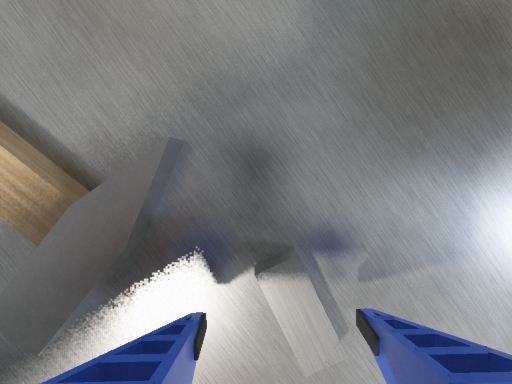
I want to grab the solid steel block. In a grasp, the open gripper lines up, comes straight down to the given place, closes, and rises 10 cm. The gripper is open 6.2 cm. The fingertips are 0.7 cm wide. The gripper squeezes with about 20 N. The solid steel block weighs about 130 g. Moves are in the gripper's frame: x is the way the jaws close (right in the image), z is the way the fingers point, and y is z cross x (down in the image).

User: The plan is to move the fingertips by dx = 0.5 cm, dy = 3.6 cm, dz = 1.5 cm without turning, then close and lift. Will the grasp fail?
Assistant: Yes.

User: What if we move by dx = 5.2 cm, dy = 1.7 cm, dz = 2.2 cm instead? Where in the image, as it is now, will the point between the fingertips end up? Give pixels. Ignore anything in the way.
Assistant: (383, 327)

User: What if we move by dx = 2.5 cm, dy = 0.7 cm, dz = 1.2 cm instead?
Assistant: (334, 319)

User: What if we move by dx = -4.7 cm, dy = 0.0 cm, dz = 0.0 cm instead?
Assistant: (167, 321)

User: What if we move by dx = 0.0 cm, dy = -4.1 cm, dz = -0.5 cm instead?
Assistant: (280, 223)
